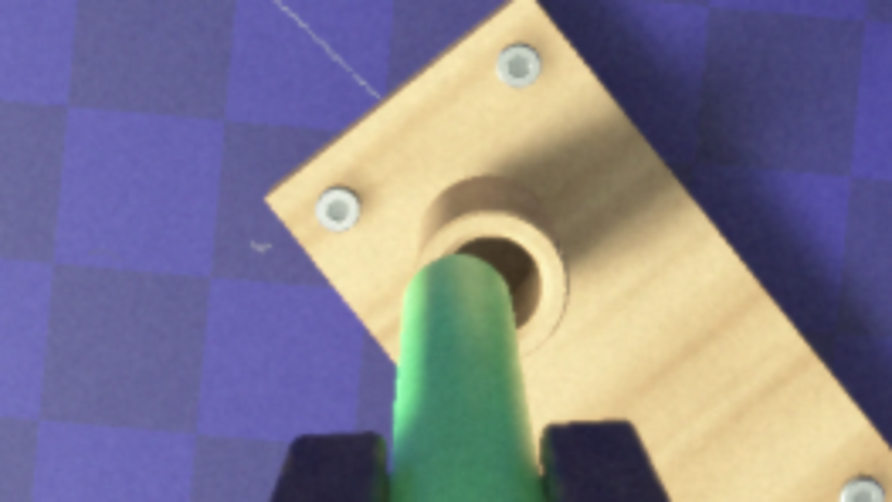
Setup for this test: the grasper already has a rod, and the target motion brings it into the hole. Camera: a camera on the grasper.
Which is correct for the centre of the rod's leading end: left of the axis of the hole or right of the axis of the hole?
left

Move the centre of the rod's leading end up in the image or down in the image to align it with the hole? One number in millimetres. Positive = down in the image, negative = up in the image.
3

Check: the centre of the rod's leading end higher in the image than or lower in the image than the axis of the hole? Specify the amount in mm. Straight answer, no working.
higher, 3 mm
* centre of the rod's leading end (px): [457, 308]
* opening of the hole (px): [492, 288]
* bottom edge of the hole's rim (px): [492, 339]
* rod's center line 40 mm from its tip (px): [464, 472]
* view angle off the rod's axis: 14 degrees
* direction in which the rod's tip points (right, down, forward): [-0.01, 0.00, 1.00]

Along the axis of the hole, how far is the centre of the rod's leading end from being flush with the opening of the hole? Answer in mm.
Unclear from nearly end-on: about 7 to 26 mm. A side view would settle it.
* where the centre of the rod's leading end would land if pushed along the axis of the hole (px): [454, 251]
